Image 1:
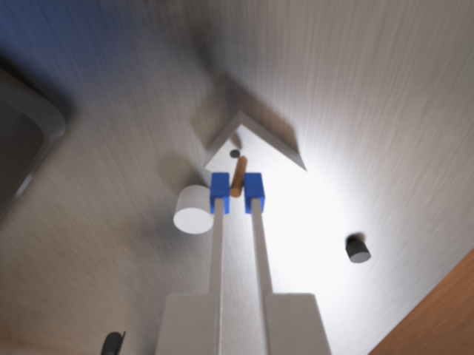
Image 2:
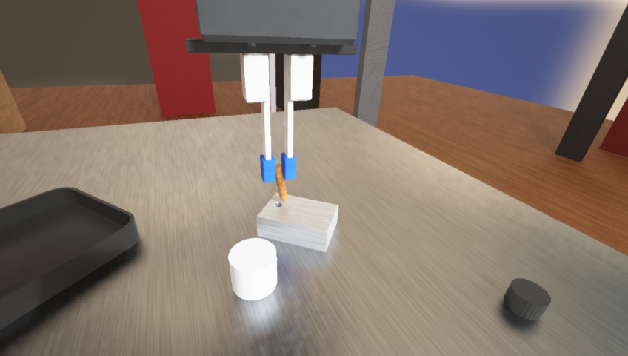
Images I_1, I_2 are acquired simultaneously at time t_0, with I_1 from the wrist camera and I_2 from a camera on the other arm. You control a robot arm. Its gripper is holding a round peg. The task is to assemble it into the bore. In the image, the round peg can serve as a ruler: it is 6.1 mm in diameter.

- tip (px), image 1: (243, 157)
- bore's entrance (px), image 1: (234, 154)
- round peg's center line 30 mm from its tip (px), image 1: (235, 191)
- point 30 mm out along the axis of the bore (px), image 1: (235, 188)
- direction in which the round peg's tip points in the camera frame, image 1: [0.15, -0.61, 0.78]
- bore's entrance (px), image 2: (278, 204)
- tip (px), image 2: (284, 200)
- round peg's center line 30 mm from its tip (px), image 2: (277, 167)
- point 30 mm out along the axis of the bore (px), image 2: (277, 171)
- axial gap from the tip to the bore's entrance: 3 mm
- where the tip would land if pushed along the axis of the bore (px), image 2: (284, 203)
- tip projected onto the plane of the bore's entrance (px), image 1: (243, 154)

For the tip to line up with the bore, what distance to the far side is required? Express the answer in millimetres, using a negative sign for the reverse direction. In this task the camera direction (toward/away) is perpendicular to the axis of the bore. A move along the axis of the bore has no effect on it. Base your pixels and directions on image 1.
0

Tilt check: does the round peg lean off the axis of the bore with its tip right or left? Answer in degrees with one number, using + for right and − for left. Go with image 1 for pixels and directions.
10

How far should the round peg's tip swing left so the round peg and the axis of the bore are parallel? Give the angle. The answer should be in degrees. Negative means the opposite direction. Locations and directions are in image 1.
10

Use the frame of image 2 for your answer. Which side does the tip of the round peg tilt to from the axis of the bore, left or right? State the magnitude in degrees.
right, 10°

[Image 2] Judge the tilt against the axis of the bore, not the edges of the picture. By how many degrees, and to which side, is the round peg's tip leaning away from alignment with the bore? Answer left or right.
10 degrees, right
